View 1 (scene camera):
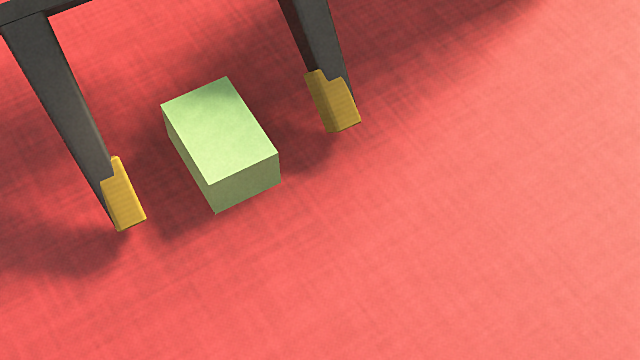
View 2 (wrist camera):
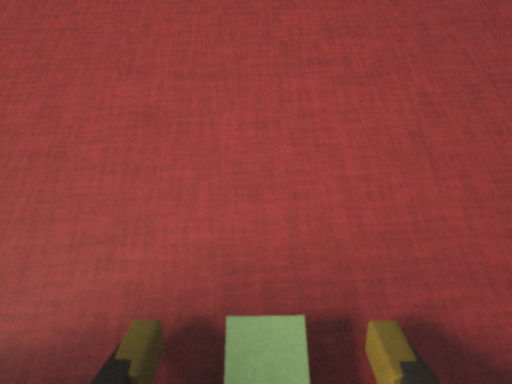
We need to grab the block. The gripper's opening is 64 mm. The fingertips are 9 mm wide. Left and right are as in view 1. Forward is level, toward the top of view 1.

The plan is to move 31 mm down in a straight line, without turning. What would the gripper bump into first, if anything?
The table
